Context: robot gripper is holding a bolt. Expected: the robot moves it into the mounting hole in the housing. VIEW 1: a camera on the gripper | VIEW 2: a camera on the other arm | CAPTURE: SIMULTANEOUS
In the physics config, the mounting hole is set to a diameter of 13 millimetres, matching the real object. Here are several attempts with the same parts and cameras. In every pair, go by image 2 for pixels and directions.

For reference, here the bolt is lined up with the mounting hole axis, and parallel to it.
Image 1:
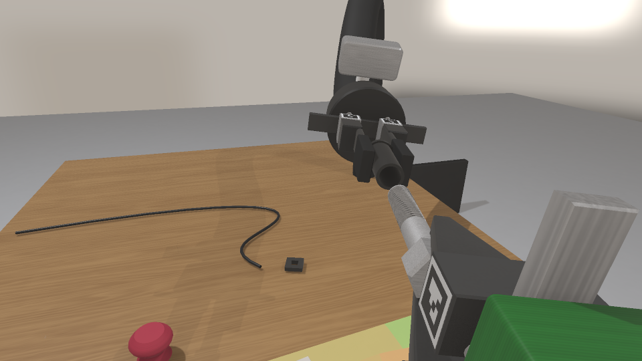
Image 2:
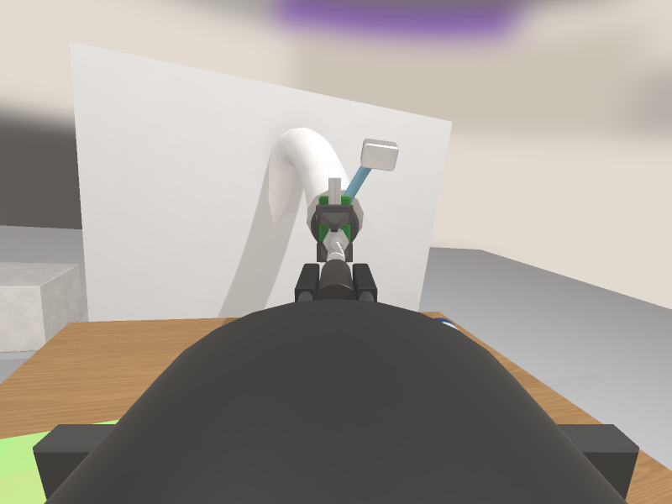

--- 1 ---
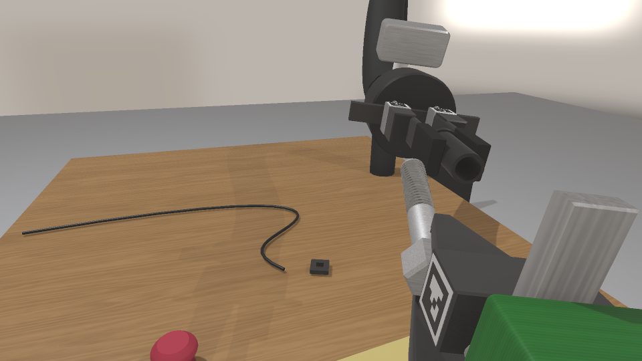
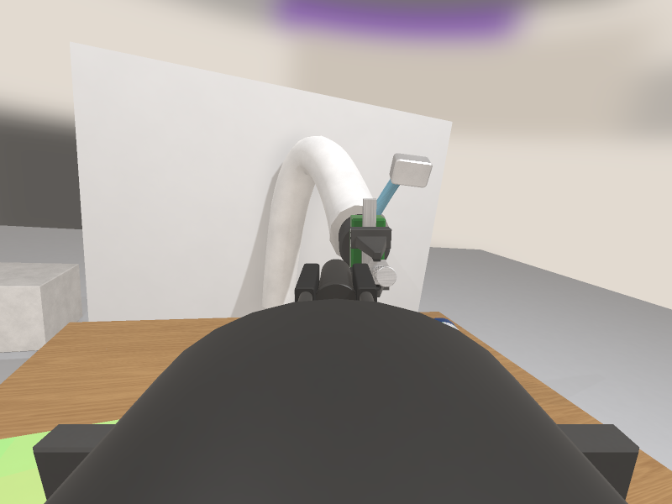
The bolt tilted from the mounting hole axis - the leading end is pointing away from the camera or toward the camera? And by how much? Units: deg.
15° toward
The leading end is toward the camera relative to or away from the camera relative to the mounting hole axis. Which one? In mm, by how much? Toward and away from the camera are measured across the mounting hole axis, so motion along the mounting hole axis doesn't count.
10 mm away
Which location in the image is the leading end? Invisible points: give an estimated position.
[386, 276]
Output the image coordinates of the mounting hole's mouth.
[335, 273]

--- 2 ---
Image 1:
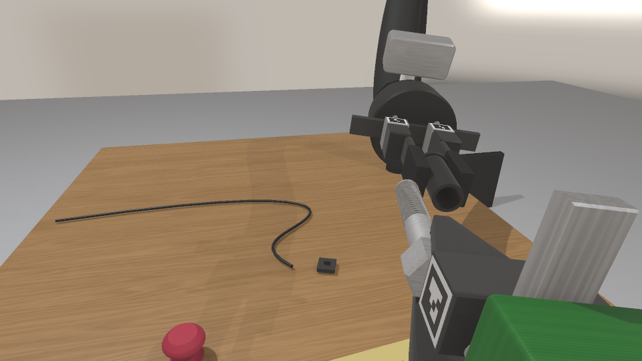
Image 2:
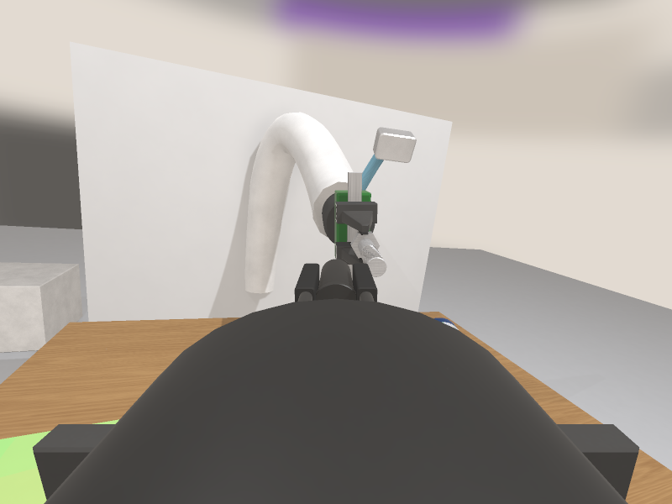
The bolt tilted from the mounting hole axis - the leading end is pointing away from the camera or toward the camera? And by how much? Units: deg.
0°
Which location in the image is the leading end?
[376, 267]
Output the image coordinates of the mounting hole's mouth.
[335, 273]

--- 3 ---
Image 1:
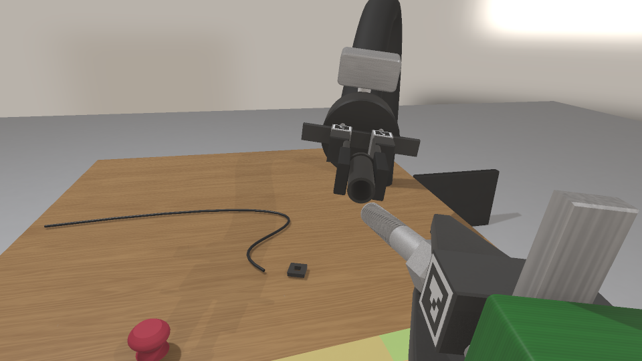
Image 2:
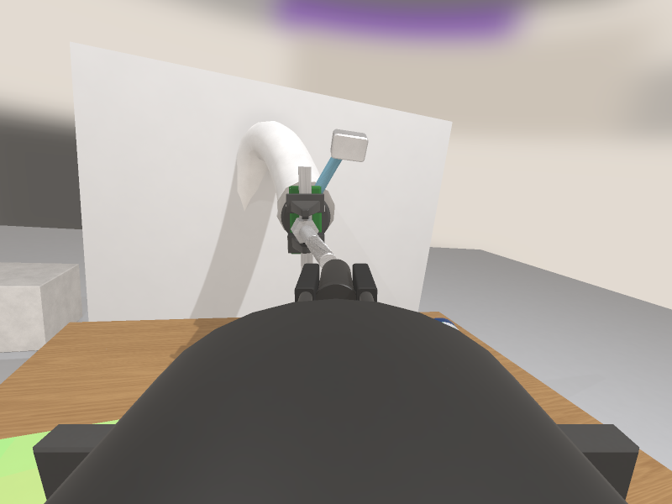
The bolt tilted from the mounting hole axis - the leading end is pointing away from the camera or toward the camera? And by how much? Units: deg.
9° away
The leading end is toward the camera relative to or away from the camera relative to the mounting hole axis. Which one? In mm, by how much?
1 mm away
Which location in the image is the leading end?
[328, 261]
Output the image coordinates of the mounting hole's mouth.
[335, 273]
